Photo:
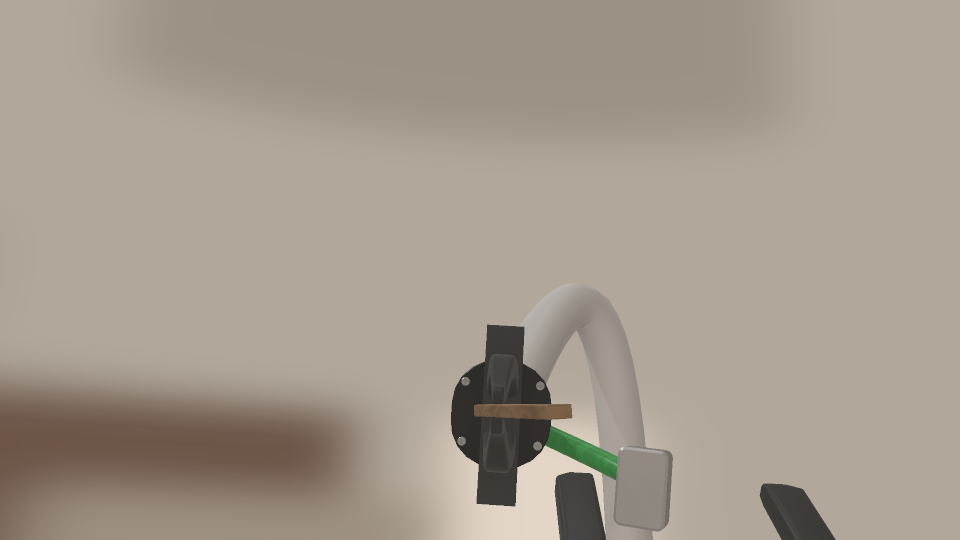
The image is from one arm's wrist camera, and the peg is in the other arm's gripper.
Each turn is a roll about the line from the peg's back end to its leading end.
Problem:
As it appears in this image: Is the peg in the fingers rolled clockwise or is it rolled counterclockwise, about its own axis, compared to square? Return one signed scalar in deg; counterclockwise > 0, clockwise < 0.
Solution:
7

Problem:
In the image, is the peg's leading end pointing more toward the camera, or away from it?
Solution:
toward

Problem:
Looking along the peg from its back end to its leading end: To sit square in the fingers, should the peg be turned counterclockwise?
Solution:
yes
